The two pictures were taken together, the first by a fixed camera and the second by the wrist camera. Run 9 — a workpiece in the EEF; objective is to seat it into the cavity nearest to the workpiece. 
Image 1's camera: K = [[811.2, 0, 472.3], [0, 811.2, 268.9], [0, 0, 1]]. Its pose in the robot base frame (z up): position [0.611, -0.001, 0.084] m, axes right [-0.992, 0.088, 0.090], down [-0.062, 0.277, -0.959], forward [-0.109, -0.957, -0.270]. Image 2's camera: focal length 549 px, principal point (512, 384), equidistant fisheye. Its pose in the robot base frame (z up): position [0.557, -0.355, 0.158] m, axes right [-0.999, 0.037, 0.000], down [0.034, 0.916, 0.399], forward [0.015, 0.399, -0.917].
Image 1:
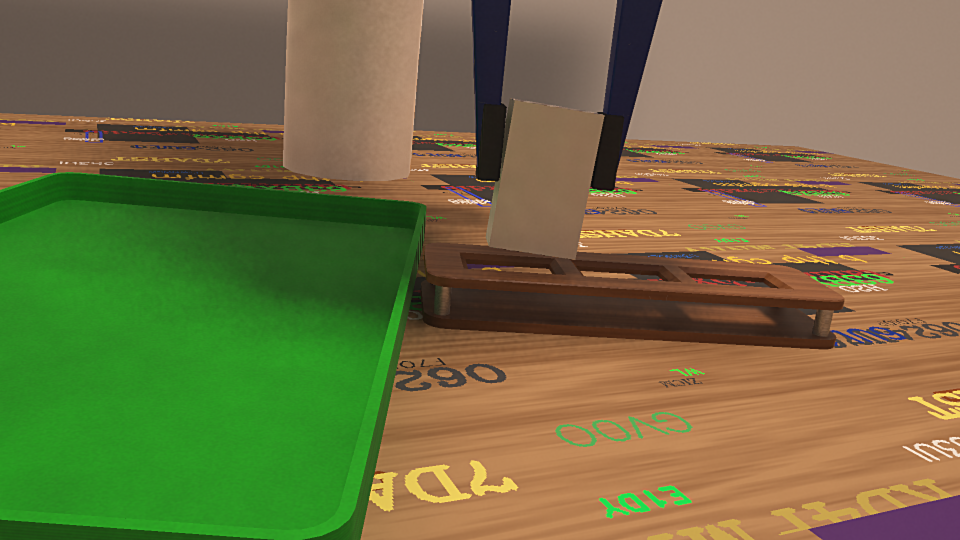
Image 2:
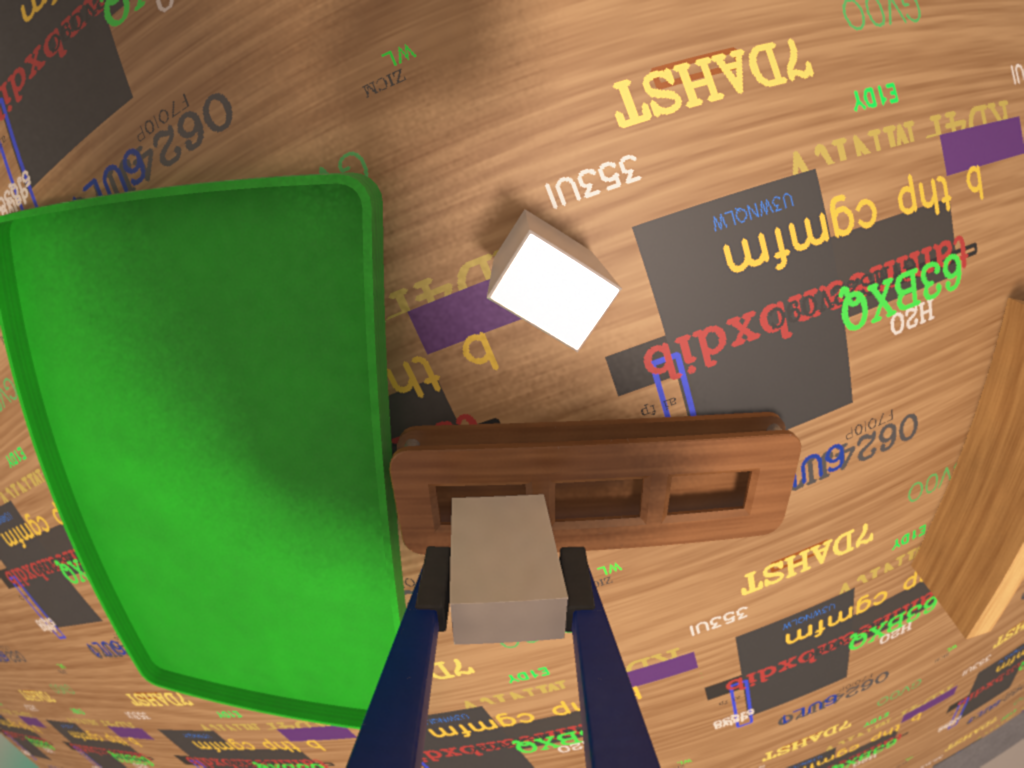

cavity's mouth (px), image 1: (511, 263)
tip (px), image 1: (529, 248)
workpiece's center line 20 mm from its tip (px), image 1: (540, 187)
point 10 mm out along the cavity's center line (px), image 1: (514, 233)
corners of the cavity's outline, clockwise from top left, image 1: (465, 254), (550, 259), (558, 272), (469, 267)
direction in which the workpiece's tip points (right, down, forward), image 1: [-0.17, 0.96, 0.23]
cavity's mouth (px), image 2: (481, 508)
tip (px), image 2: (498, 516)
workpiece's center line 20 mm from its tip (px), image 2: (502, 557)
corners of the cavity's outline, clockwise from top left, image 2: (434, 489), (525, 487), (526, 526), (440, 527)
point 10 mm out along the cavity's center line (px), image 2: (480, 527)
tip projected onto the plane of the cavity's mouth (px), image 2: (498, 506)
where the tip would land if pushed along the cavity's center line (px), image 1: (527, 263)
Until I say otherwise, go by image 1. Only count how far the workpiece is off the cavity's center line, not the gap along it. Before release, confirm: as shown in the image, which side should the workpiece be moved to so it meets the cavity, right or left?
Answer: Left
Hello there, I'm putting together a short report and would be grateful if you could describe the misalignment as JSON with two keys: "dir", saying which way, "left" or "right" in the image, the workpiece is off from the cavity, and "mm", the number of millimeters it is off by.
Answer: {"dir": "right", "mm": 5}
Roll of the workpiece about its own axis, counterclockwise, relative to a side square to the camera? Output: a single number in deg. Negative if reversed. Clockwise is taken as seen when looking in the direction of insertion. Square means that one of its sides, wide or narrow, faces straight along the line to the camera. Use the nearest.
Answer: 9
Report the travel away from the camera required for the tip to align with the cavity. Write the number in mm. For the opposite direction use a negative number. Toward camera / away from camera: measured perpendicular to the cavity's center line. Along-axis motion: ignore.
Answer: -2
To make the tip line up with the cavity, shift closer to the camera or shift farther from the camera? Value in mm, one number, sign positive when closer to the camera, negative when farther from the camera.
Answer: 2
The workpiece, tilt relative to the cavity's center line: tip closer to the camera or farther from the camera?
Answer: closer
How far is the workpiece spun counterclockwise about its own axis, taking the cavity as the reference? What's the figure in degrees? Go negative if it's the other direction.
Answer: -2
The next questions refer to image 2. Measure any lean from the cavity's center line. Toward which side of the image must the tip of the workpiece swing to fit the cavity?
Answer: Right
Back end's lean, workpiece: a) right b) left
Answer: a
